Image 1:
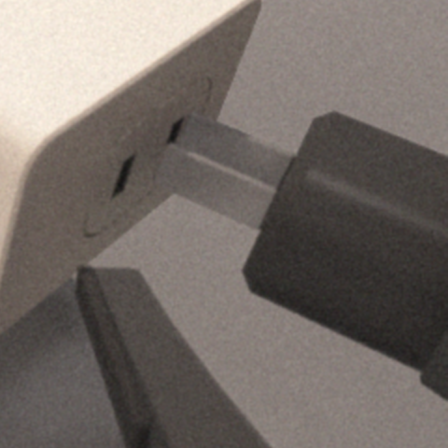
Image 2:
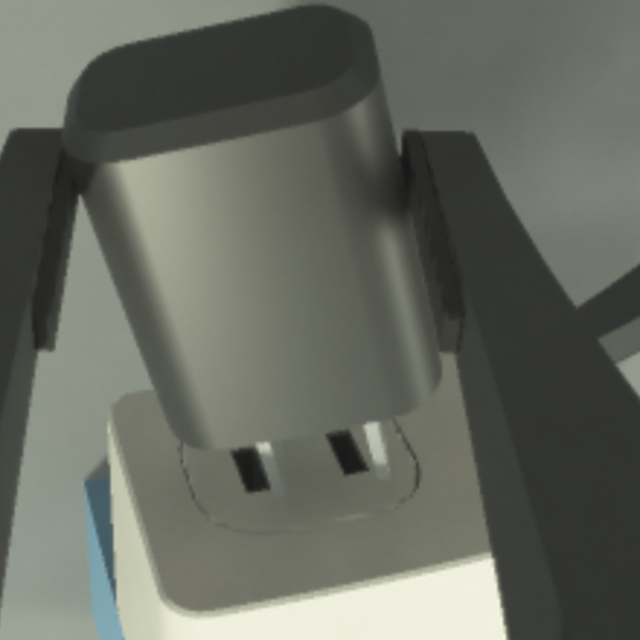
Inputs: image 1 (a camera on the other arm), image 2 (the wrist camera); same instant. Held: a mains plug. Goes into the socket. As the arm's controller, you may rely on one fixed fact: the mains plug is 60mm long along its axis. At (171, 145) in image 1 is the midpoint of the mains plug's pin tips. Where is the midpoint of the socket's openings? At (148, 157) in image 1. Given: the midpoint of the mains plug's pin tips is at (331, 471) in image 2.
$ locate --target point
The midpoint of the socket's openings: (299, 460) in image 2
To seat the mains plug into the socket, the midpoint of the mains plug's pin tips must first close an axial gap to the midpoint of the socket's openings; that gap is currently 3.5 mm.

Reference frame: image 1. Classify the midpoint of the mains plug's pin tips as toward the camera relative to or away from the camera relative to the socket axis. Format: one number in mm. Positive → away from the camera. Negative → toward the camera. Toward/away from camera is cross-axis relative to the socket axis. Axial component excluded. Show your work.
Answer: Image 1: tip at (171, 145), socket at (148, 157)
Image 2: tip at (331, 471), socket at (299, 460)
Let g be the gap along the axis, d the offset away from image 1's camera, and s the offset downward in image 1
s ≈ -3.3 mm
In image 1 it looks 1.7 mm out along the axis: 0.96 g + 0.29 d = 1.7
In image 2 it looks 4.0 mm across the axis (right is positive): -0.92 d + 0.4 s = 4.0
Solving: g = 3.5 mm, d = -5.8 mm
So: -5.8

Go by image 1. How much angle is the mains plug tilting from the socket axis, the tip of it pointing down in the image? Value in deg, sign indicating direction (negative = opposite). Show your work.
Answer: Tip at (171, 145)
30 mm back along its center line: (380, 236)
If it were straight, that would be at (360, 268)
The difference has a component of 39.5 px up in the image
At about 7.57 px/mm, that's 39.5 / 7.57 = 5.2 mm
Its rear end leans asin(5.2 / 30) = 10° that way, so its tip points down in the image
So: 10

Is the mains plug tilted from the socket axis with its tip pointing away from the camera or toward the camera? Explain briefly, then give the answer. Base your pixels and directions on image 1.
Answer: If it were straight, the mains plug would be seen about 74° from end-on
It's seen about 85° from end-on
Its rear end leans 85 - 74 = 11° away from the camera, so its tip points toward the camera
So: toward

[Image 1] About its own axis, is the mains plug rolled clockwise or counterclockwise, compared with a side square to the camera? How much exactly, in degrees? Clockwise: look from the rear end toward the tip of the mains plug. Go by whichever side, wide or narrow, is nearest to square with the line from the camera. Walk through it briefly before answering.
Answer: Across its tip, its midline runs from (163, 163) to (178, 127)
Square to the camera, that would run from (162, 165) to (180, 125)
So it's rolled about 26° counterclockwise
So: counterclockwise, 26 degrees

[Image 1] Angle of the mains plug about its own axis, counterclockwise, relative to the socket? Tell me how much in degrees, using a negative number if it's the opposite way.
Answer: -14
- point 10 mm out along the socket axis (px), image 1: (203, 194)
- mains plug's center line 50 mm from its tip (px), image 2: (237, 149)
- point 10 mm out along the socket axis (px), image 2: (303, 402)
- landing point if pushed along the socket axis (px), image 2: (329, 491)
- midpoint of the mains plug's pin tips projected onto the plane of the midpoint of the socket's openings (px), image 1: (151, 132)

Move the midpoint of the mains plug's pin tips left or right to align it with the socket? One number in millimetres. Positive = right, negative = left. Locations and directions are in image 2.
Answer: -4.1

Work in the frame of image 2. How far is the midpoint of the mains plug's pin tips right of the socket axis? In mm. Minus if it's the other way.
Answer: 4.1

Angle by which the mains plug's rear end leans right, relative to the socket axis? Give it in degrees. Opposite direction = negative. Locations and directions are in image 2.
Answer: -14

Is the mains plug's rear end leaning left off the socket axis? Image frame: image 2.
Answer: yes
